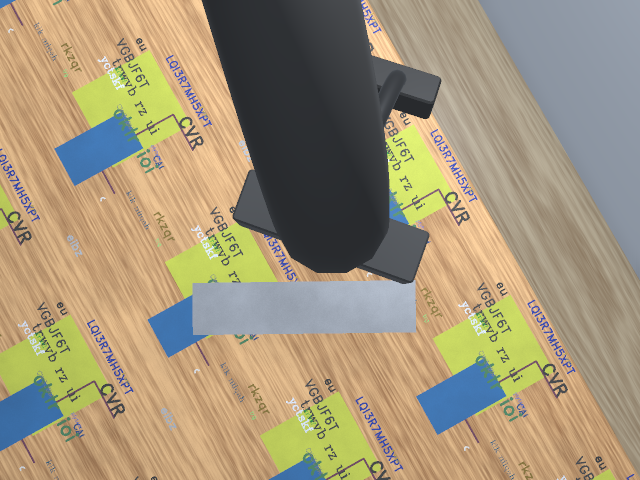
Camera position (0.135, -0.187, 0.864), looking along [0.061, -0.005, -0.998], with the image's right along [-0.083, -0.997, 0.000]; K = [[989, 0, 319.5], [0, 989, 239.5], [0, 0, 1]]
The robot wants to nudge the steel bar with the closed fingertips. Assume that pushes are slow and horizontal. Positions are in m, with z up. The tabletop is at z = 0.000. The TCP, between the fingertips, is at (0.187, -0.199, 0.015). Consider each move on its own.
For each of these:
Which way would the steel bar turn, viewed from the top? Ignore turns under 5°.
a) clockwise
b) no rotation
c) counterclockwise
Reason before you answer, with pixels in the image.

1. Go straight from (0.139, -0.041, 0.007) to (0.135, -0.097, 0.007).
Center of mass: (304, 307)
Path: (151, 309) to (216, 308)
The line of the push goes through the center of mass.
That leaves almost no lever to turn it.
Answer: b

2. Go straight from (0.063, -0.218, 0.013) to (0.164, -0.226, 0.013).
Center of mass: (304, 307)
Path: (363, 381) to (361, 262)
Looking along the push, its line passes 0.050 m right of the center of mass.
Pushing on the right turns it counterclockwise.
Answer: c

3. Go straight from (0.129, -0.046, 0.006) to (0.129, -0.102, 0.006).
Center of mass: (304, 307)
Path: (157, 320) to (222, 315)
Looking along the push, its line passes 0.001 m right of the center of mass.
That leaves almost no lever to turn it.
Answer: b

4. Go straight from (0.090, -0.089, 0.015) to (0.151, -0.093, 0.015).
Center of mass: (304, 307)
Path: (209, 362) to (209, 290)
Looking along the push, its line passes 0.081 m left of the center of mass.
Pushing on the left turns it clockwise.
Answer: a

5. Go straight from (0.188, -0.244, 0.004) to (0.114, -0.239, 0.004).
Center of mass: (304, 307)
Path: (380, 234) to (382, 319)
Looking along the push, its line passes 0.067 m left of the center of mass.
Pushing on the left turns it clockwise.
Answer: a

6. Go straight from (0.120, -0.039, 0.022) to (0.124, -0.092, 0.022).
Center of mass: (304, 307)
Path: (147, 332) to (209, 322)
Looking along the push, its line passes 0.001 m right of the center of mass.
That leaves almost no lever to turn it.
Answer: b
